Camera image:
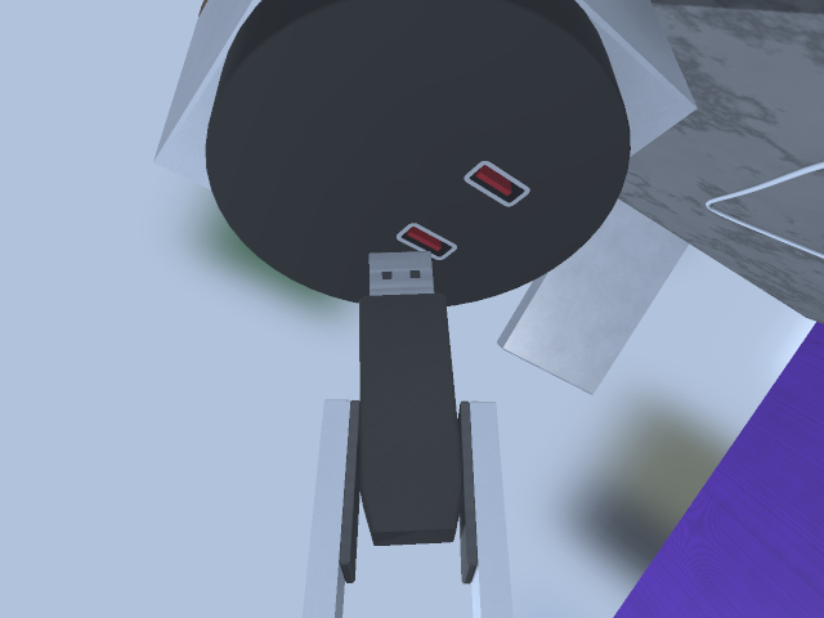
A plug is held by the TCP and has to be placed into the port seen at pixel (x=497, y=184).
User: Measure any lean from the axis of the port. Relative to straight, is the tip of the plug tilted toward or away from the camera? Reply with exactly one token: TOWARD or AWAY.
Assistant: TOWARD
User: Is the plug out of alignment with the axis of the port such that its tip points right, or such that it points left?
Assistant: Left
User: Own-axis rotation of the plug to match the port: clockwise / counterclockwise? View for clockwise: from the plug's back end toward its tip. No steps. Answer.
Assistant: Clockwise
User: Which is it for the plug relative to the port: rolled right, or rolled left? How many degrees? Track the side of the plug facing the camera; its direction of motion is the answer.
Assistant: 38.4° left
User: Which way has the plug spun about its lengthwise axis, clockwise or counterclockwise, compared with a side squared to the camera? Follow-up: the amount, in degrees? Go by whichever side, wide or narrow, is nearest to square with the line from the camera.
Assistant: 1.4° clockwise
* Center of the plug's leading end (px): (400, 258)
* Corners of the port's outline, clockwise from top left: (468, 178), (484, 164), (525, 190), (509, 203)
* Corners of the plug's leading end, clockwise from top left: (368, 252), (430, 250), (430, 264), (370, 266)
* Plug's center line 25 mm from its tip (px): (405, 371)
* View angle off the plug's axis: 51.8°
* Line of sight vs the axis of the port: 44.6°
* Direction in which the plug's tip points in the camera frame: [-0.05, -0.83, 0.55]
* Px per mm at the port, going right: 4.7
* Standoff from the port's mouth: 19.7 mm
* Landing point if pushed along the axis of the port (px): (399, 187)
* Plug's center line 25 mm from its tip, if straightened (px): (401, 369)
